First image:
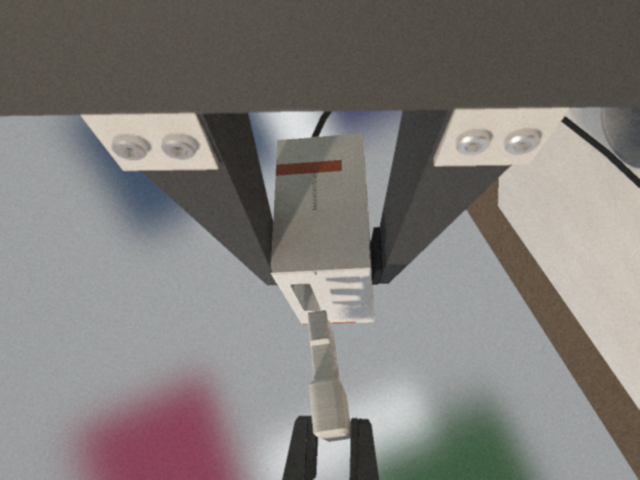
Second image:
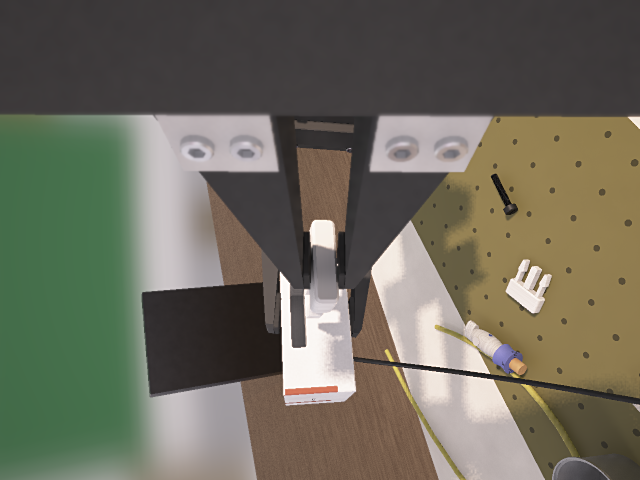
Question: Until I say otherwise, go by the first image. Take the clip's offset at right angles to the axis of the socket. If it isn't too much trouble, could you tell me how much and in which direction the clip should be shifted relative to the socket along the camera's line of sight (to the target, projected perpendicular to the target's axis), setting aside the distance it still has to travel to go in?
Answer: 8.6 mm away from the camera

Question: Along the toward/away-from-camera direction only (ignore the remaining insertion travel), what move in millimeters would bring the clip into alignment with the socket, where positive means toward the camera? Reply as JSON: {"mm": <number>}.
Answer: {"mm": -8.6}

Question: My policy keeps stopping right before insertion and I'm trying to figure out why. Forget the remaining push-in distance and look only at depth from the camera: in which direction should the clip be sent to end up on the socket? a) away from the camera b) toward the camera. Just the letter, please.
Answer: a

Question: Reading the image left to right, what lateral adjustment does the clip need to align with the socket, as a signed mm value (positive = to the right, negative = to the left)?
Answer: -5.0 mm

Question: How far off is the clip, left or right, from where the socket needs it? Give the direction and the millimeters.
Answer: 5.0 mm right

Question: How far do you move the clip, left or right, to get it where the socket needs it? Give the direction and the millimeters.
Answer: 5.0 mm left

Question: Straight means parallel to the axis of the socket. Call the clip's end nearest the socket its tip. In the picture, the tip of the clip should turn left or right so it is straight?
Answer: right

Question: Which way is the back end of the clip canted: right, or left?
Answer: It's canted right.
